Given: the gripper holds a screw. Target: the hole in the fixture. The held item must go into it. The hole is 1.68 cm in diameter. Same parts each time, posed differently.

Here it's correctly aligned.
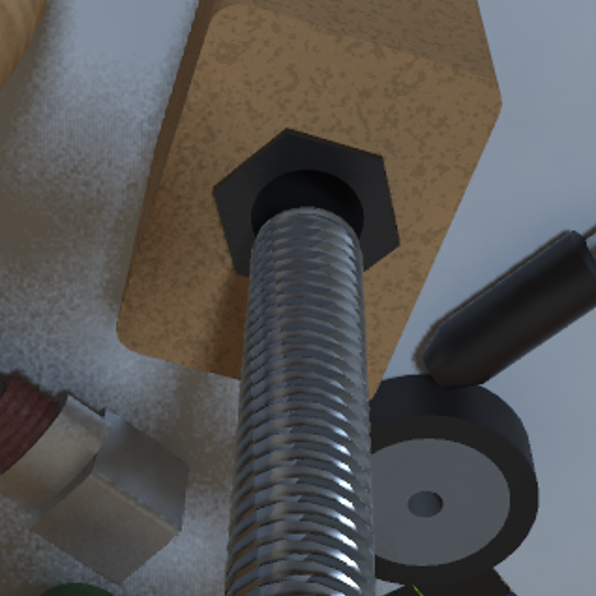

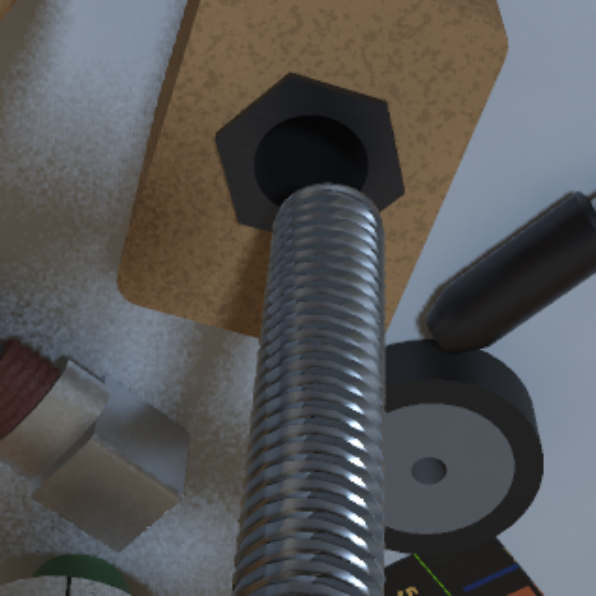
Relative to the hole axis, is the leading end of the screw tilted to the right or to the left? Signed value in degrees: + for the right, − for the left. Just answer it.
2

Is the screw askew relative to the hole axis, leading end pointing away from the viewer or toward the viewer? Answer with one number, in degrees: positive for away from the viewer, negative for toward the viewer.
-3
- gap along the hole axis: 11 mm

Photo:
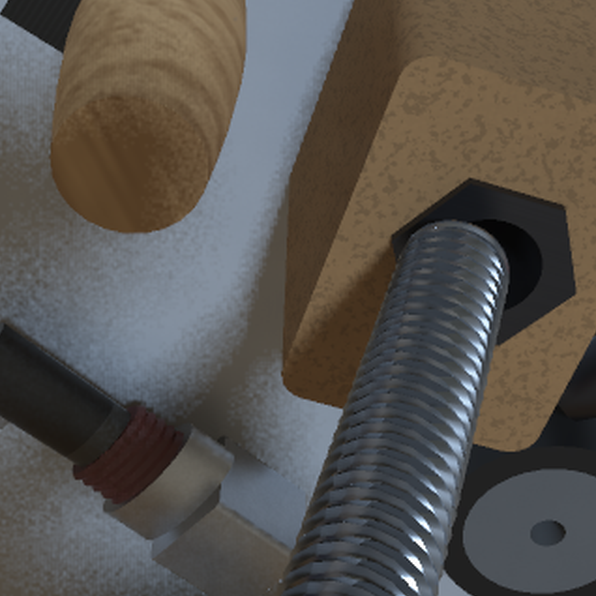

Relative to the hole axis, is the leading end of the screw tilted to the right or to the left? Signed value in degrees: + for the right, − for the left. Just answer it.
13

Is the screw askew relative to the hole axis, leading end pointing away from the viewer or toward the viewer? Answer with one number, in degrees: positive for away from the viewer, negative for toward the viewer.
4
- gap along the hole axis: 6 mm

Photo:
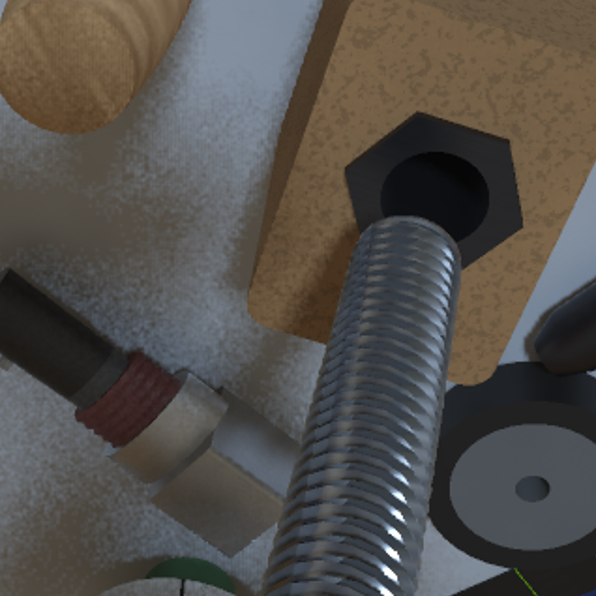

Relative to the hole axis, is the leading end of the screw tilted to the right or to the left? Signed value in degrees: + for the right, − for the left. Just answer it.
6

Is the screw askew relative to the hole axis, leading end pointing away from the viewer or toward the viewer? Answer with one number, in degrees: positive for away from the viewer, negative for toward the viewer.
1
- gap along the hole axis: 19 mm

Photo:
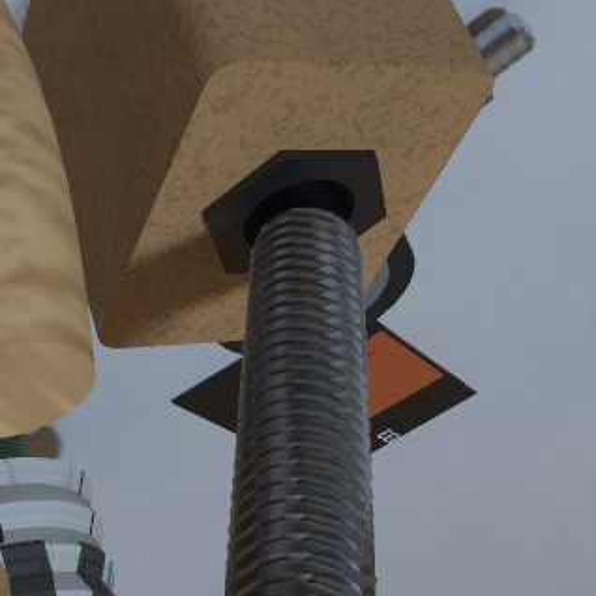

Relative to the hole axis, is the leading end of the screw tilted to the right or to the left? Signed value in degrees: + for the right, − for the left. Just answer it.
12

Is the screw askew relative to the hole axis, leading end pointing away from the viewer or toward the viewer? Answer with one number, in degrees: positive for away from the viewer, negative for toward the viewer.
28
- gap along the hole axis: 4 mm

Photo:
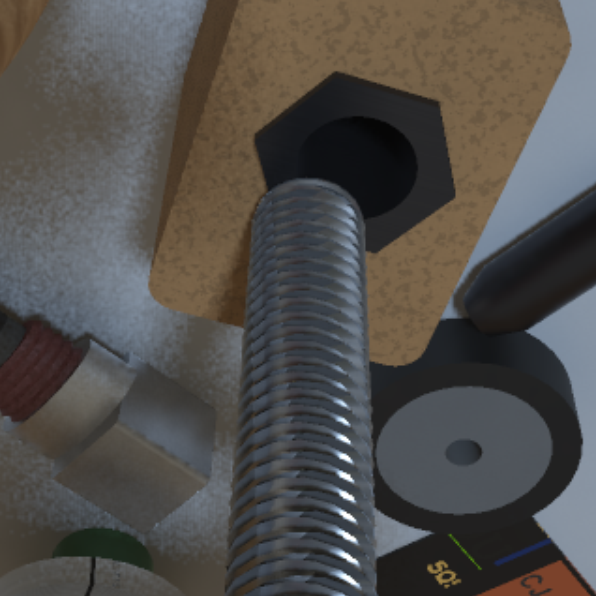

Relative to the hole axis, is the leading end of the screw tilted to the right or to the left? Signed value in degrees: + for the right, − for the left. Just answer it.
0

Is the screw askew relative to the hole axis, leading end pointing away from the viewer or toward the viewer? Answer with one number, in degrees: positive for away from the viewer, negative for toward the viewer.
0
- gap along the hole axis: 0 mm

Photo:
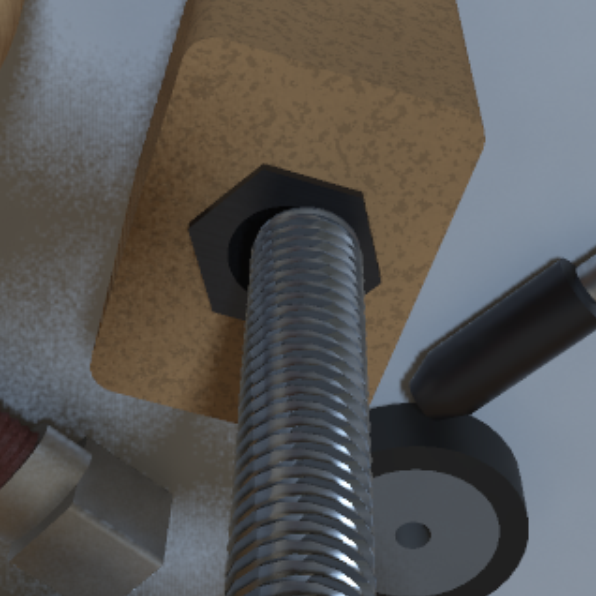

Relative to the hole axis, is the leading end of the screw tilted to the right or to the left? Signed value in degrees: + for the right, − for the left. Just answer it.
0

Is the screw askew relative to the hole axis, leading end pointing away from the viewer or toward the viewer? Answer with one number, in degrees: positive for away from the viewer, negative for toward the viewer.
0
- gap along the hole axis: 1 mm

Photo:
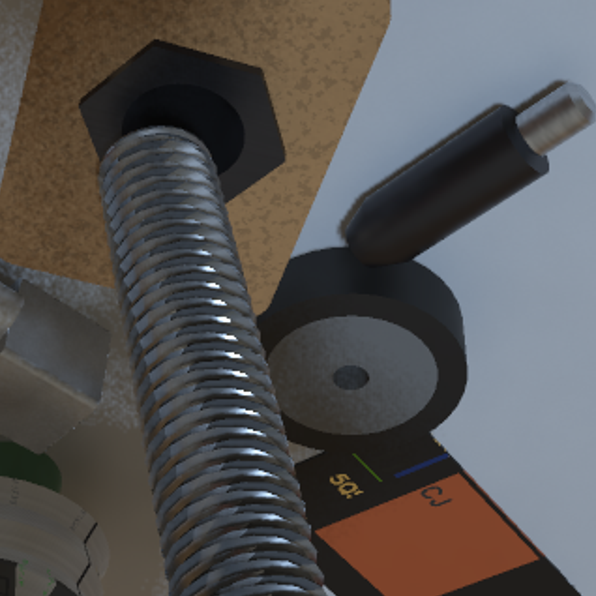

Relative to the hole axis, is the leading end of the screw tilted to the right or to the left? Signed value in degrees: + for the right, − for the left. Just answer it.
-14
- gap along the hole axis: 5 mm
